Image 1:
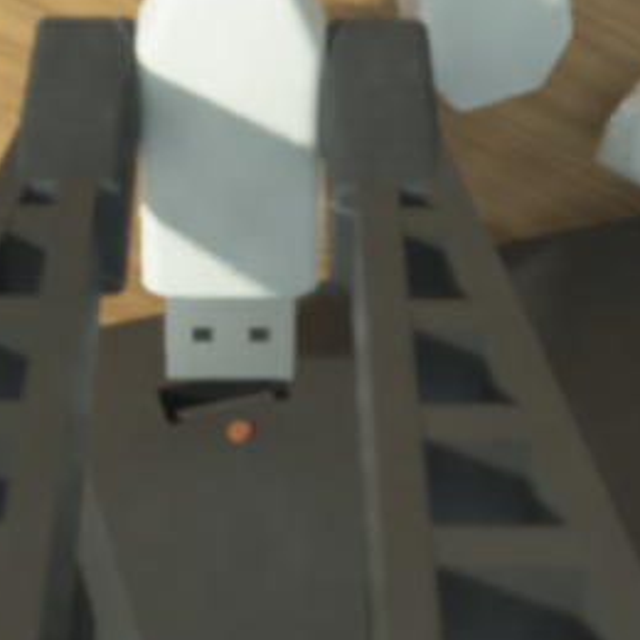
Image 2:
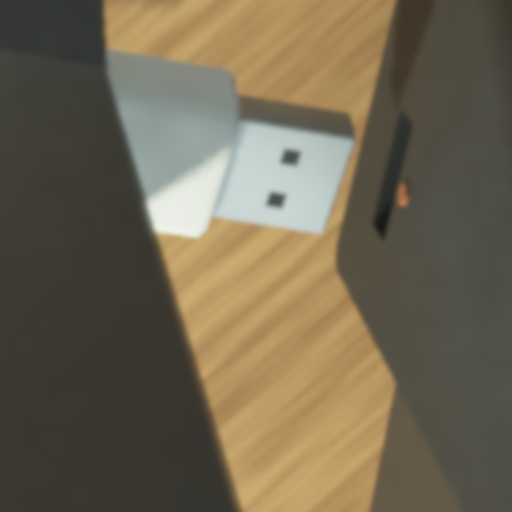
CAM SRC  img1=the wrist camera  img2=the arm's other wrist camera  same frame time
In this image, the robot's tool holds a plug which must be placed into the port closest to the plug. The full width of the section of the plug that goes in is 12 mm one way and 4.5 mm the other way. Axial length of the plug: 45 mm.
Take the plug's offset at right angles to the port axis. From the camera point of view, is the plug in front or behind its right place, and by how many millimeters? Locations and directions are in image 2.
In front, 2.4 mm
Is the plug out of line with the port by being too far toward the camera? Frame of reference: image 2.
Yes
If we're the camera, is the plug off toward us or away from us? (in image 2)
toward us
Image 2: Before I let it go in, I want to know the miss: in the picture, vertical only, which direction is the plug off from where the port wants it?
Down
